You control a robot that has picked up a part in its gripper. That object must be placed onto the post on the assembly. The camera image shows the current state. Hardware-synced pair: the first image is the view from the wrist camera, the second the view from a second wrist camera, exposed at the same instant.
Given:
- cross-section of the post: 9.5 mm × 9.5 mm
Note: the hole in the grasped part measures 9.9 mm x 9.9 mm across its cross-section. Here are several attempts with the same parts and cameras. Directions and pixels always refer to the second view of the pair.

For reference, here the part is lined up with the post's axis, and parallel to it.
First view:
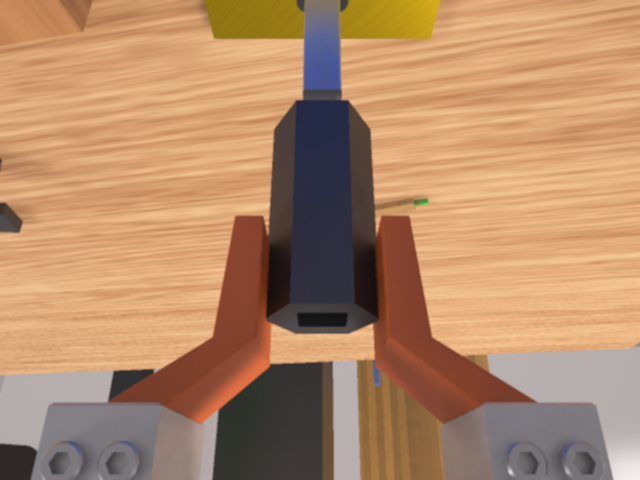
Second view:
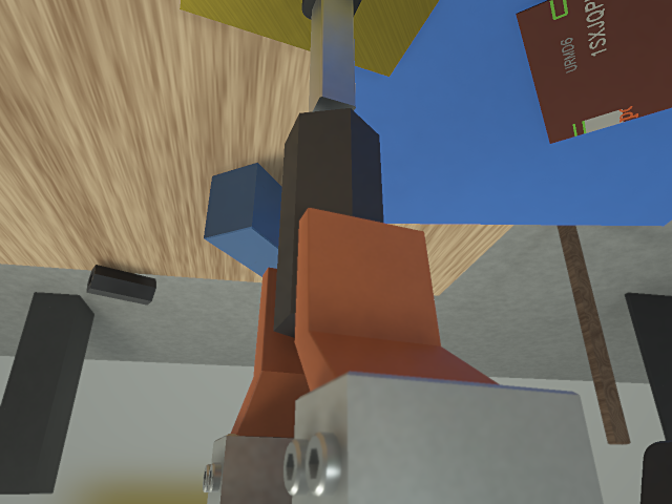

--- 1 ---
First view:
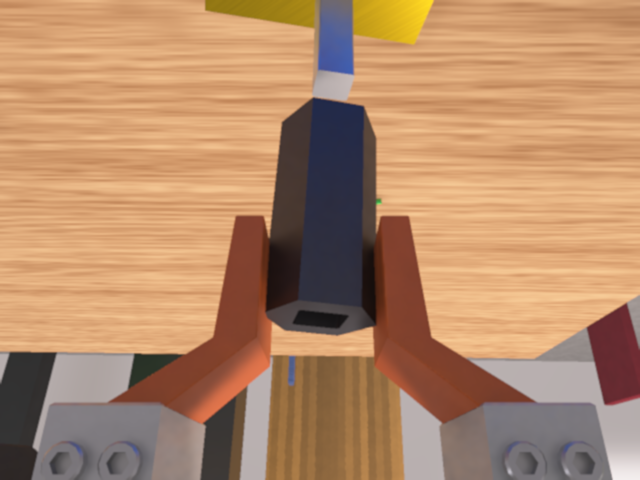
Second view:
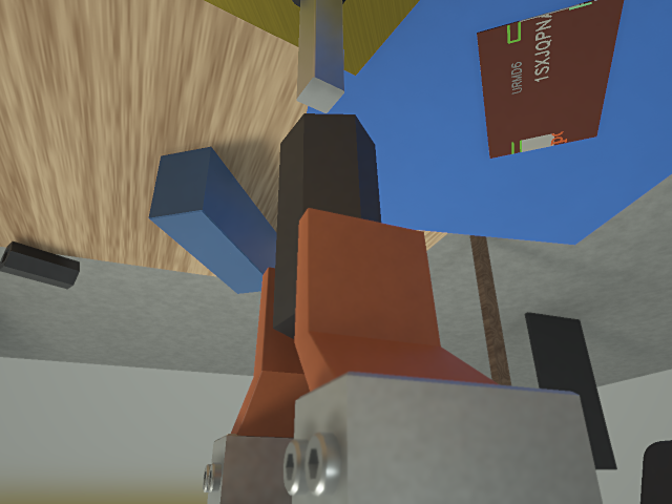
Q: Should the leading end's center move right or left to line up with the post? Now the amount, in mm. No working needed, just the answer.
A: 2.0 mm left

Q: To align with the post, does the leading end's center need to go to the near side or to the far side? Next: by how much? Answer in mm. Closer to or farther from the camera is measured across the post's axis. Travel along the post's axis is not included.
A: 0.0 mm
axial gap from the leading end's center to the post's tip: 15.5 mm

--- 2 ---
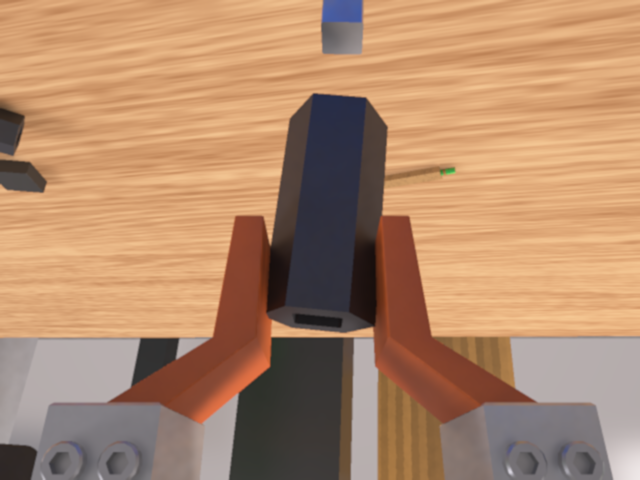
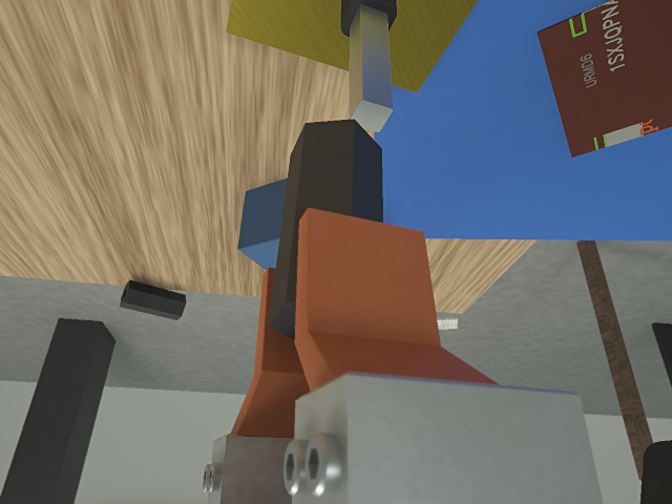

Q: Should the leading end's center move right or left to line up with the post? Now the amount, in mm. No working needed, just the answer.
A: 9.1 mm right

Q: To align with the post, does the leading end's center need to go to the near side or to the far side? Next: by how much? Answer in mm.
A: 3.9 mm to the far side
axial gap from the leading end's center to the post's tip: 15.7 mm
